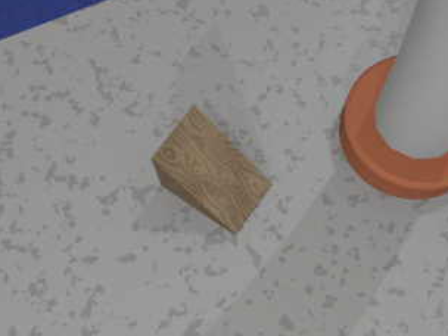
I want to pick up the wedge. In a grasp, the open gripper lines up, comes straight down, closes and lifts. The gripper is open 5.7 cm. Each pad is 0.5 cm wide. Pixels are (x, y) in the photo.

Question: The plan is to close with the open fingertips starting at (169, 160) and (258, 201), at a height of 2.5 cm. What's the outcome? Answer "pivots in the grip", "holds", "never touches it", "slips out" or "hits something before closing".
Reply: hits something before closing
